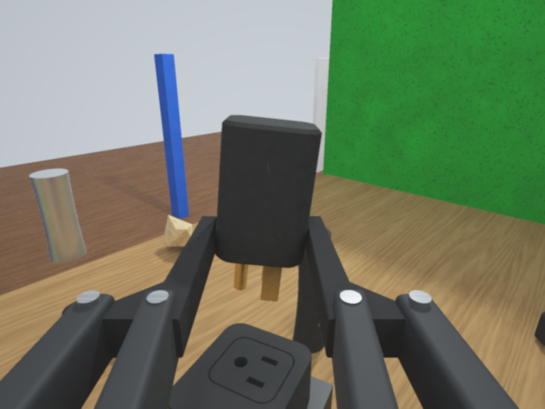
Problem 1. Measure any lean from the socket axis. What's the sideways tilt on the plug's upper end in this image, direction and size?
Right, 6.0°
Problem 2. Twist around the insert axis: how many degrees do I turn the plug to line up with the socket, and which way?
27.1°, clockwise
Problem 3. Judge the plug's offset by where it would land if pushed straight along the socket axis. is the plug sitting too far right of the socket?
yes
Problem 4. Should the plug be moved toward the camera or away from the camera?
away from the camera
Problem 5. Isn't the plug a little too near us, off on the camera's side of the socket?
Yes
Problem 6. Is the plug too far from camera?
No
